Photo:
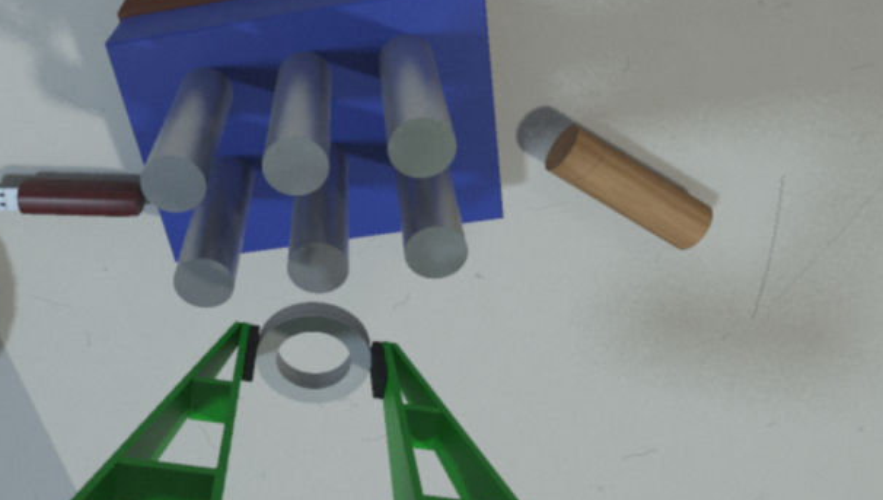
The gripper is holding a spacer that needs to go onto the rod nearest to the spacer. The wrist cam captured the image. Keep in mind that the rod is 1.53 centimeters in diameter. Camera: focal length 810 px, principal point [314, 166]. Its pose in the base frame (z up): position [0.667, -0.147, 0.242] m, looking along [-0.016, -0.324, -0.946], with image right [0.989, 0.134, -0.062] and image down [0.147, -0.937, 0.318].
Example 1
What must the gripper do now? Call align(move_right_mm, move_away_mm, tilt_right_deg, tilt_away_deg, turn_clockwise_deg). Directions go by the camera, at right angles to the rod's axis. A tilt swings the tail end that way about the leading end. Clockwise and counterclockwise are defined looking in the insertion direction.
align(0.1, 0.0, 0, 0, 0)

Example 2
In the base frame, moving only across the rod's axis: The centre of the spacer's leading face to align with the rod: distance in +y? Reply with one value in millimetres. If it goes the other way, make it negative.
0

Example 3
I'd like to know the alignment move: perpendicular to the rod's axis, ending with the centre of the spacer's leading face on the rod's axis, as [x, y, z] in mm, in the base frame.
[0.1, 0.1, 0.0]

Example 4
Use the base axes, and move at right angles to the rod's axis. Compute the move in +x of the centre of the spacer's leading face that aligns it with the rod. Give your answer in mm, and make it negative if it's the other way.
0

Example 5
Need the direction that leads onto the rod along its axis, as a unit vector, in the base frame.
[-0.06, 0.17, -0.98]
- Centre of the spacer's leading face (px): [314, 345]
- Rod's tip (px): [318, 268]
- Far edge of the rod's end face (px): [316, 293]
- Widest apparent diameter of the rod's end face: 62 px
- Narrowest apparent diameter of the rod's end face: 50 px
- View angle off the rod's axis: 36.2 deg
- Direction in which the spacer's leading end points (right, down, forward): [0.03, -0.48, 0.87]
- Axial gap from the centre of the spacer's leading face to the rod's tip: 28 mm
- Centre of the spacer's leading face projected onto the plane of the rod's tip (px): [317, 268]
